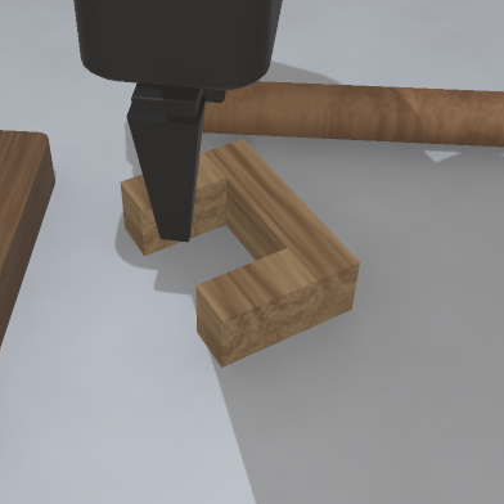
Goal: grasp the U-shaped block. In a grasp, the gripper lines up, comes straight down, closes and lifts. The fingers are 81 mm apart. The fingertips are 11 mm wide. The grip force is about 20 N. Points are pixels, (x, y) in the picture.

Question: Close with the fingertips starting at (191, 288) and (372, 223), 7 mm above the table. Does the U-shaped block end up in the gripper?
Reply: Yes.
